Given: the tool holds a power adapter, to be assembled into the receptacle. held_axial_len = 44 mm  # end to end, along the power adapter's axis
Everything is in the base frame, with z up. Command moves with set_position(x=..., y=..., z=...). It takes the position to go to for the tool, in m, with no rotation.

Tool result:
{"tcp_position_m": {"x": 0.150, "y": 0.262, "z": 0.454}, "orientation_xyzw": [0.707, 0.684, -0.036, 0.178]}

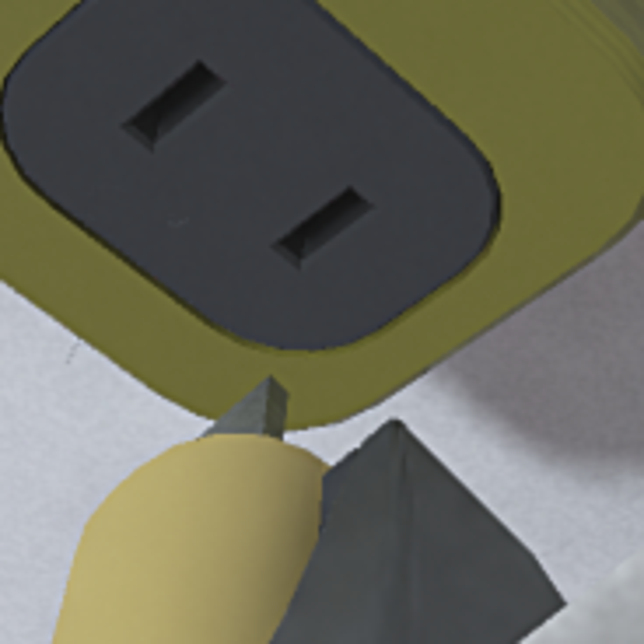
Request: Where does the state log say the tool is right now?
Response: {"x": 0.150, "y": 0.262, "z": 0.454}

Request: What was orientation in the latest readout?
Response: [0.707, 0.684, -0.036, 0.178]

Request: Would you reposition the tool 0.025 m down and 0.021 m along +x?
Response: set_position(x=0.171, y=0.262, z=0.429)

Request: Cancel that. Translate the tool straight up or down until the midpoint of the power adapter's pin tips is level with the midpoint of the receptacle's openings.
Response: set_position(x=0.150, y=0.262, z=0.428)
